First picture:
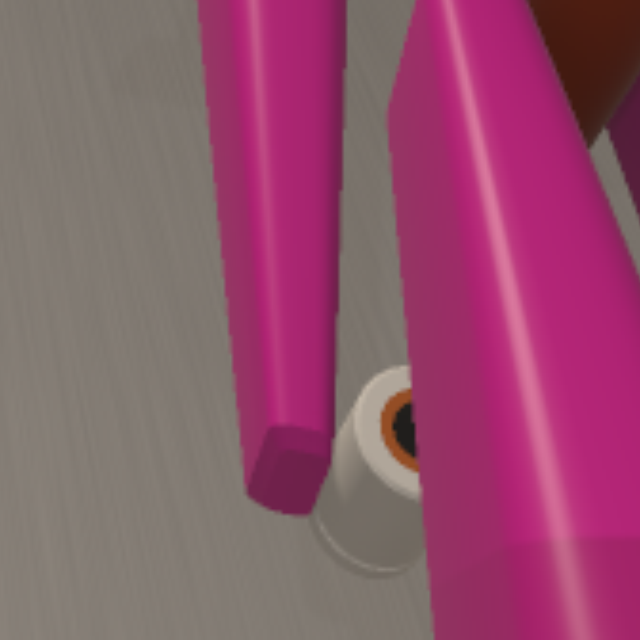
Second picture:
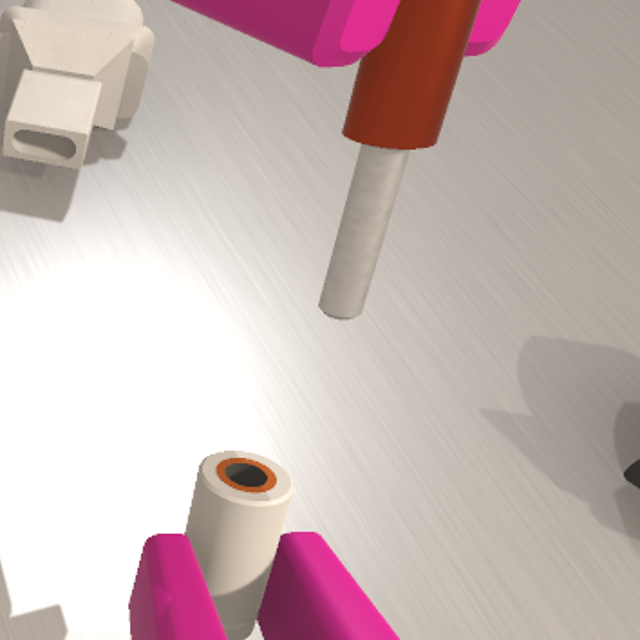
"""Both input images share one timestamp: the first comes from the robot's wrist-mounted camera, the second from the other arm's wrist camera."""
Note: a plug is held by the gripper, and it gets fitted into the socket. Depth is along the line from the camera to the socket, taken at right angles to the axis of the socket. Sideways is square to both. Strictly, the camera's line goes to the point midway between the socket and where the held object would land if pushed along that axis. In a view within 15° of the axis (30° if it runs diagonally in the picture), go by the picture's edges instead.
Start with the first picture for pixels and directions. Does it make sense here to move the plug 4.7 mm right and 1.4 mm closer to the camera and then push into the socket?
Yes. It's already straight, so go ahead.
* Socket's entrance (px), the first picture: [422, 431]
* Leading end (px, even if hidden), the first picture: [442, 267]
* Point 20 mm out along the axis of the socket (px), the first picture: [483, 341]
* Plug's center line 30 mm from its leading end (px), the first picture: [554, 73]
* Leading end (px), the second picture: [338, 313]
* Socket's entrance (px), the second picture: [246, 474]
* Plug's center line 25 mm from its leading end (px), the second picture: [411, 55]
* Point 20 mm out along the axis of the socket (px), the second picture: [283, 325]
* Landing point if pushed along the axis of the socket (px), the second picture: [287, 493]
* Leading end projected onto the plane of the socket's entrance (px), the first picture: [378, 378]

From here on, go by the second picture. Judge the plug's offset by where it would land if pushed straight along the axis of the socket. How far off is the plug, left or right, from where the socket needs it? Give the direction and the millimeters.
4.7 mm right

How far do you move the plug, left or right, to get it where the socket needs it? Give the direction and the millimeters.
4.7 mm left
